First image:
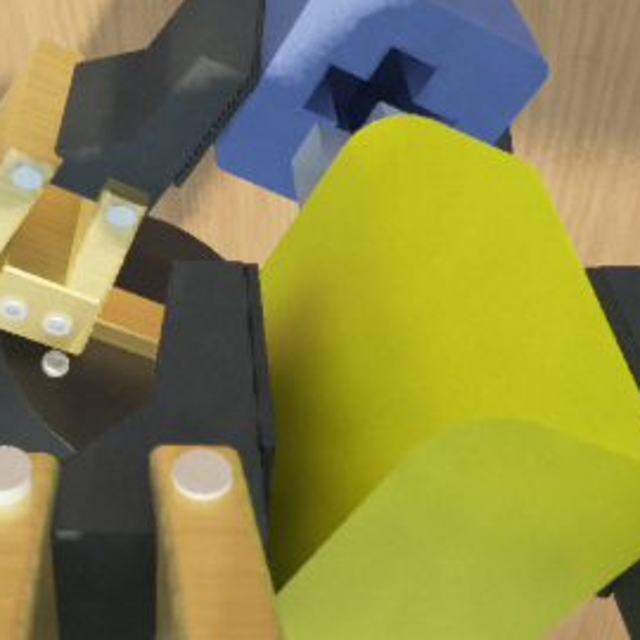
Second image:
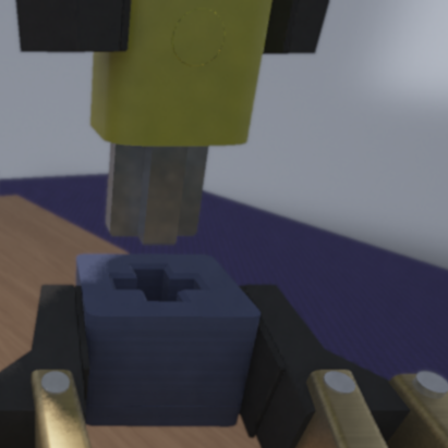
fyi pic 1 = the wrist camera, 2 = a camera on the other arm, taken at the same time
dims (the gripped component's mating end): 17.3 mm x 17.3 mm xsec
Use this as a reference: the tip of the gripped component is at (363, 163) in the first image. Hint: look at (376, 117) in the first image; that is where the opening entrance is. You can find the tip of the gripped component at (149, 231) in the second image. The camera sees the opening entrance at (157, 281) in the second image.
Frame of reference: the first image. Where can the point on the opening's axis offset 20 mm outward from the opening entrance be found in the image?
(399, 203)
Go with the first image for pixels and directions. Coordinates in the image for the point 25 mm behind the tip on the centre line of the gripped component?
(393, 289)
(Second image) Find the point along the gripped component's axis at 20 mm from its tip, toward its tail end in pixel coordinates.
(159, 129)
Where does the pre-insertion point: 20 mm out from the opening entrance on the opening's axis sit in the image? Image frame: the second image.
(167, 189)
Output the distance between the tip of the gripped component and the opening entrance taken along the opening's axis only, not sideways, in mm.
11.5
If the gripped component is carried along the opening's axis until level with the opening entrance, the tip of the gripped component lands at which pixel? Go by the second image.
(144, 283)
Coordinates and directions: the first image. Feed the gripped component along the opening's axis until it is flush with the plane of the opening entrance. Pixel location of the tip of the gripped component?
(351, 115)
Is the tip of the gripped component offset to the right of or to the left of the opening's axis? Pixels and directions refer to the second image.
left
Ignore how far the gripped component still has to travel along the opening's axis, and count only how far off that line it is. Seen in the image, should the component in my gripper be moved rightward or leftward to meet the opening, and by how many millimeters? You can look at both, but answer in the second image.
Rightward, 2.6 mm
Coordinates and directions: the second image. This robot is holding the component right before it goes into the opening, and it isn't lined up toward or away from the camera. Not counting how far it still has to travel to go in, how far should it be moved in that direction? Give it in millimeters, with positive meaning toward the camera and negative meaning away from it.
-1.9 mm
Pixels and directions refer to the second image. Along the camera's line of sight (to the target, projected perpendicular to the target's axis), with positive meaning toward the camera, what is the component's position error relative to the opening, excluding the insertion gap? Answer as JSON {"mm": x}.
{"mm": 1.9}
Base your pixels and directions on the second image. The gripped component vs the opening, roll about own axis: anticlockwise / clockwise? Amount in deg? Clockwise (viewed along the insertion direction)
1° anticlockwise
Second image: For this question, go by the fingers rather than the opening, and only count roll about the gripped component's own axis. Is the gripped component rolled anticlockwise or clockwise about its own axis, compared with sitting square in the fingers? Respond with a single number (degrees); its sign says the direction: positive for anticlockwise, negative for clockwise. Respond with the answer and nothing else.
-24
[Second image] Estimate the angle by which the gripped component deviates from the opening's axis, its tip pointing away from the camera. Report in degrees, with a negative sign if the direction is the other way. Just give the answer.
0
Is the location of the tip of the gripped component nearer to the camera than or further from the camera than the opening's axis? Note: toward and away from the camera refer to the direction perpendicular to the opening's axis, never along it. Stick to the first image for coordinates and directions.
nearer
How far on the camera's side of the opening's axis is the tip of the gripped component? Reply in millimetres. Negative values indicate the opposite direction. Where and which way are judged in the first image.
+1.3
